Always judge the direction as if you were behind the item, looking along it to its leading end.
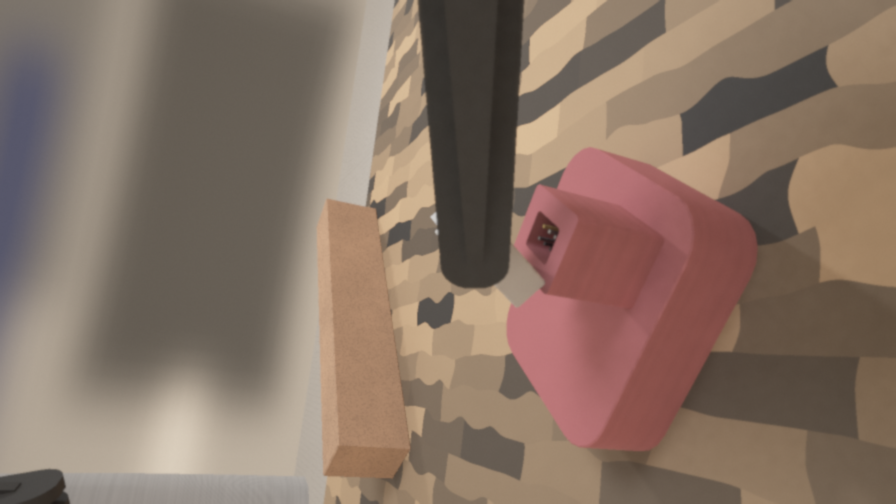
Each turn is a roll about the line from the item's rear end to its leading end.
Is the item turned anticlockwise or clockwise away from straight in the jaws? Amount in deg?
27.4° anticlockwise
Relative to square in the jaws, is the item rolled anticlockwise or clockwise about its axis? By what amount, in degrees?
27.4° anticlockwise
